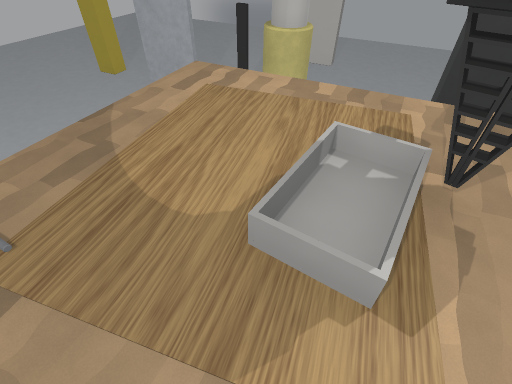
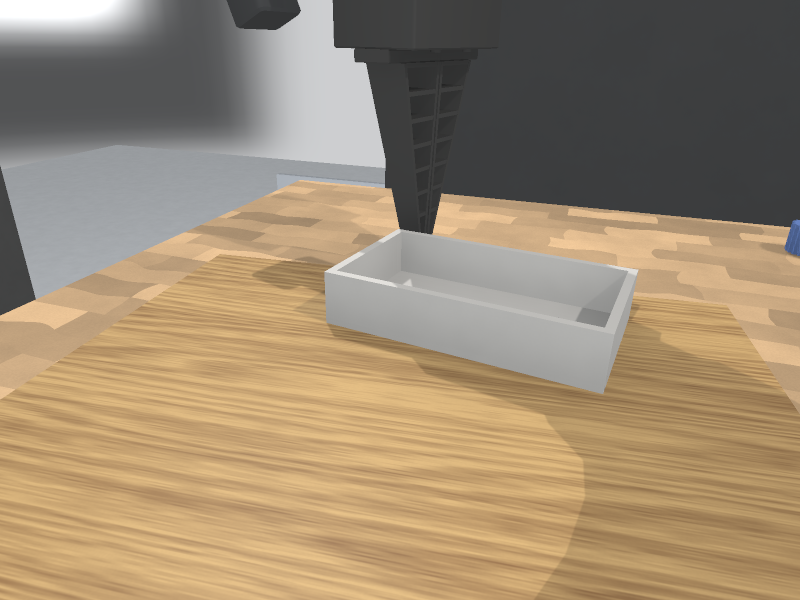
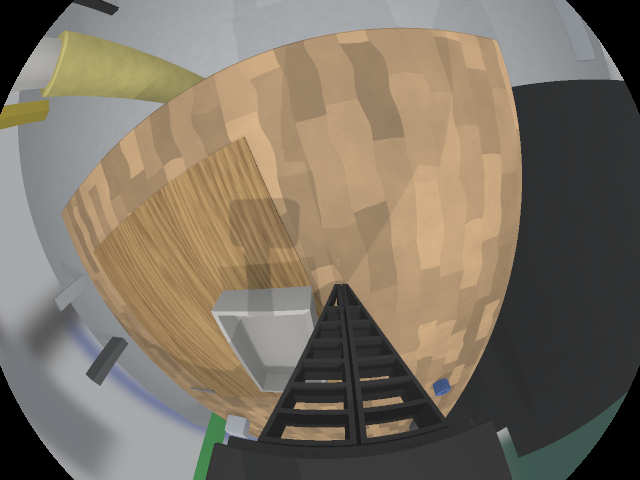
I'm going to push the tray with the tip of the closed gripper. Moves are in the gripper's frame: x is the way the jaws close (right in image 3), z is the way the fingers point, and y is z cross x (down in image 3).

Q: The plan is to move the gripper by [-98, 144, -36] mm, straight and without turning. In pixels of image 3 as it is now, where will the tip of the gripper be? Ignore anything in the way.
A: [246, 405]

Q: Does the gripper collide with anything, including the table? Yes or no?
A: Yes
